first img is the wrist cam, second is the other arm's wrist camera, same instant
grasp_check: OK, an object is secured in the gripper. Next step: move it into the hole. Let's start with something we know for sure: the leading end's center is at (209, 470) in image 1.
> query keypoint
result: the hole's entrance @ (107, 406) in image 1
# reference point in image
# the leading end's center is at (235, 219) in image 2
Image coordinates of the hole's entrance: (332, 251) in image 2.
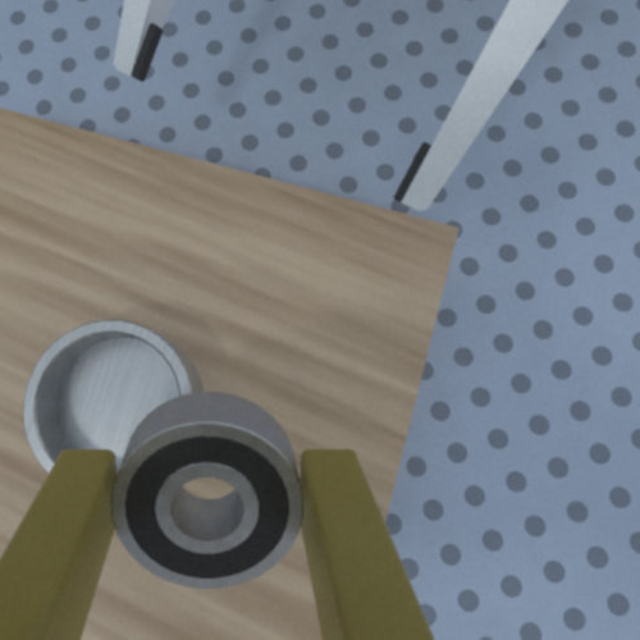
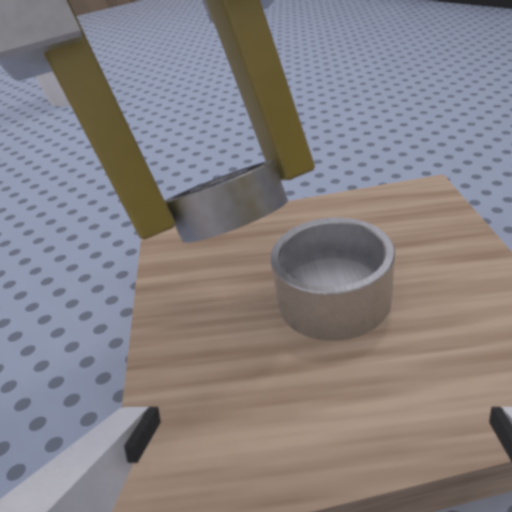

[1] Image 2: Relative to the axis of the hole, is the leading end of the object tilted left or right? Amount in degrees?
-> Right, 12°
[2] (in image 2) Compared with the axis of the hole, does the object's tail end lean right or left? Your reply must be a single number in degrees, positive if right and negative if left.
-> -12
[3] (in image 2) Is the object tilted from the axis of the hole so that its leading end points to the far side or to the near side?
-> Near side
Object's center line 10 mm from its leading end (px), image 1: (208, 498)
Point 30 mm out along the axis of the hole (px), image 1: (64, 410)
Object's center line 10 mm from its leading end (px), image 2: (223, 191)
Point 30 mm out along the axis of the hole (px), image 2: (327, 176)
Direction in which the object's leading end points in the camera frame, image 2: [0.32, 0.86, 0.40]
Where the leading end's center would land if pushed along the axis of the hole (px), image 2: (244, 260)
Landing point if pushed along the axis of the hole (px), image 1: (217, 460)
